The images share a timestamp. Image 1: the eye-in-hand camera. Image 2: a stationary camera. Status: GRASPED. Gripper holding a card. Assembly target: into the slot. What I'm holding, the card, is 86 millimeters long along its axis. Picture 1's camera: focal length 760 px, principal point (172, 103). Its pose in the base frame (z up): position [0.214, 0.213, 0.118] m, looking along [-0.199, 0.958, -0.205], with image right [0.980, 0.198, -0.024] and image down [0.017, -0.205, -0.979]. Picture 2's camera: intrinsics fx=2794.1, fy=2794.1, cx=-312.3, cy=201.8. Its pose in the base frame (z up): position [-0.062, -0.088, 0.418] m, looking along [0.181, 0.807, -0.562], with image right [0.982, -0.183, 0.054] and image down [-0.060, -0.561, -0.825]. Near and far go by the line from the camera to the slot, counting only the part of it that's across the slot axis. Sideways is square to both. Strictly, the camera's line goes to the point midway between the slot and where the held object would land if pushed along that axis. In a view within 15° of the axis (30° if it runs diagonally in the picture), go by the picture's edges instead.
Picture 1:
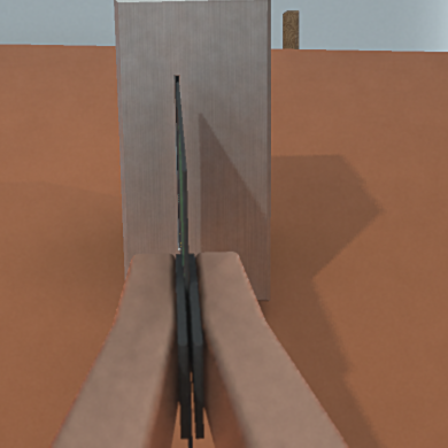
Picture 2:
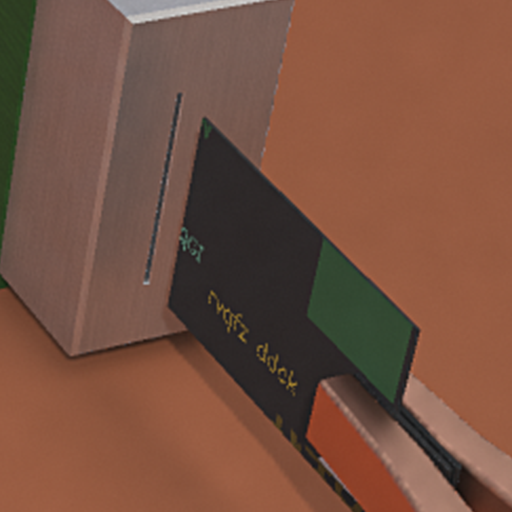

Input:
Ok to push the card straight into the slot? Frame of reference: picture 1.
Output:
Yes. It's lined up and straight, so push it straight in.
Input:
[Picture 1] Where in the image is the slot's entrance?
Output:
(179, 164)
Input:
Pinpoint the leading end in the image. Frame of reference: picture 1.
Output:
(179, 173)
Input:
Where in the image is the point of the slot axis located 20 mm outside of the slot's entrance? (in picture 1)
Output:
(180, 184)
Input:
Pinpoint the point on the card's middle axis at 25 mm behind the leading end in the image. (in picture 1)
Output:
(181, 202)
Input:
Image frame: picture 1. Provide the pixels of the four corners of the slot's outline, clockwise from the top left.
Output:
(175, 79), (179, 79), (183, 245), (178, 245)
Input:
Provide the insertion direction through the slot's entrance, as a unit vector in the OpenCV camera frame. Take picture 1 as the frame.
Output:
[-0.01, -0.20, 0.98]
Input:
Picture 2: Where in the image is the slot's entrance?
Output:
(163, 190)
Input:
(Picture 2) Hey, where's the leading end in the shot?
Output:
(185, 213)
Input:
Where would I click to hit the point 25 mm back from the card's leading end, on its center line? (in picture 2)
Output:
(241, 272)
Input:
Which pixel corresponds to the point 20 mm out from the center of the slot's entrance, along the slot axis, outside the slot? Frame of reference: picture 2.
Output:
(207, 236)
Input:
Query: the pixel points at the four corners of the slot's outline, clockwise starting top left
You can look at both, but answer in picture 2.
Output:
(177, 98), (182, 97), (149, 279), (145, 279)
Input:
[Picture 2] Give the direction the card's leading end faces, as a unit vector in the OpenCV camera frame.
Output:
[-0.38, -0.54, 0.75]
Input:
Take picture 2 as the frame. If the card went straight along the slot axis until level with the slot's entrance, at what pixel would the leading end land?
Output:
(163, 190)
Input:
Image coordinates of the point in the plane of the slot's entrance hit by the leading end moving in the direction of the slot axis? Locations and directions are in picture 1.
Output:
(179, 163)
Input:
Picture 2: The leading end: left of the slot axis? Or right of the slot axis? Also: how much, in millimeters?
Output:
0 mm
